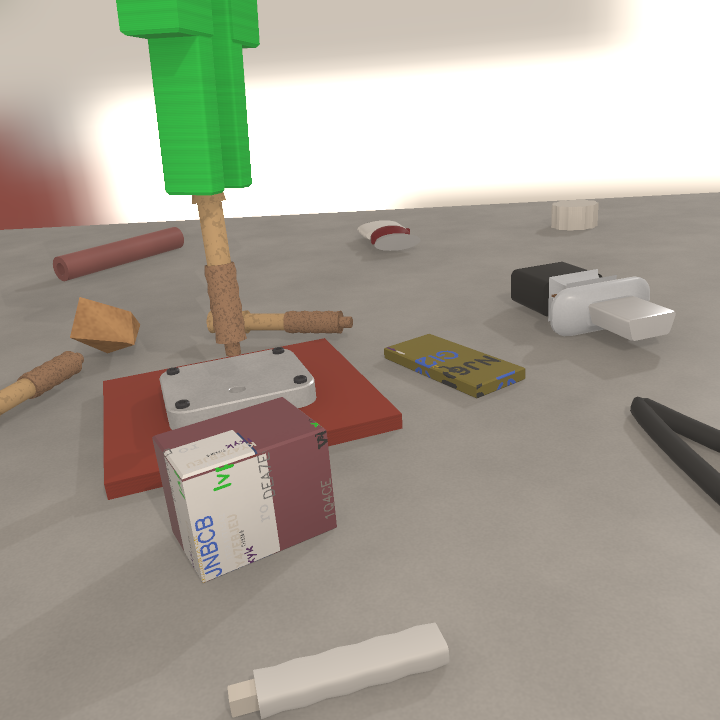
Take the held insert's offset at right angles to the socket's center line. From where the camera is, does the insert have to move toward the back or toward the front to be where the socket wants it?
front
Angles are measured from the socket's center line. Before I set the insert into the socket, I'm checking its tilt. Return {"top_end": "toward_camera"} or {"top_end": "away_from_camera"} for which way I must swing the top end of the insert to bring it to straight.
{"top_end": "toward_camera"}
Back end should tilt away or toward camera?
toward
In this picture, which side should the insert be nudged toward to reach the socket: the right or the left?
It should be nudged toward the left.
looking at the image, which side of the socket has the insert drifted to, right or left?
right
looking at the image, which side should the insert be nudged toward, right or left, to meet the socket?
left
